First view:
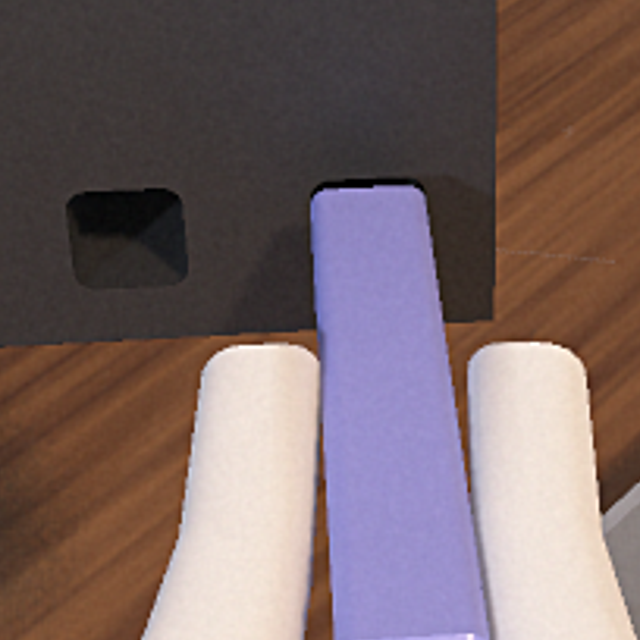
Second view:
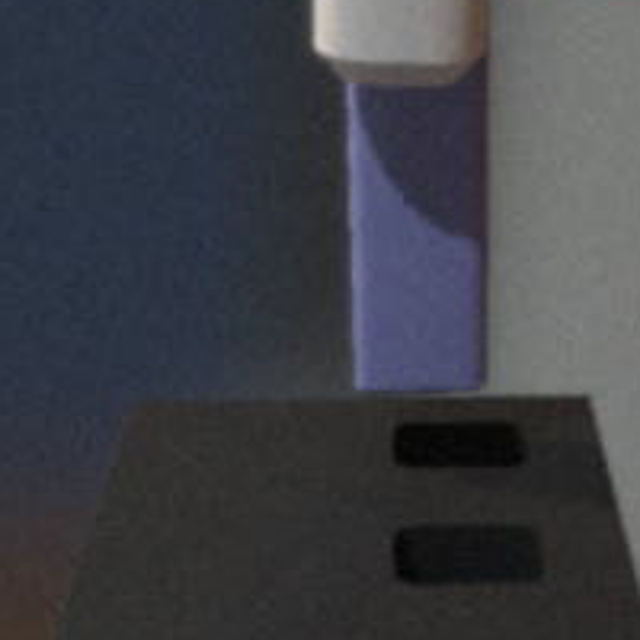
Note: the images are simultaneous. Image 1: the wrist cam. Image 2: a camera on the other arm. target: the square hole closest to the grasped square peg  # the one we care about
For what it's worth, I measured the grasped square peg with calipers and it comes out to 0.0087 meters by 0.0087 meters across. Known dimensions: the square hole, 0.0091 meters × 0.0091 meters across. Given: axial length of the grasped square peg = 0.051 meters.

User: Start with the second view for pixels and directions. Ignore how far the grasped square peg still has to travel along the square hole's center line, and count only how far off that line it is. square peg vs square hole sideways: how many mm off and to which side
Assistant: 2.5 mm, left

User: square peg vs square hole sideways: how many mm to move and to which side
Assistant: 2.5 mm, right
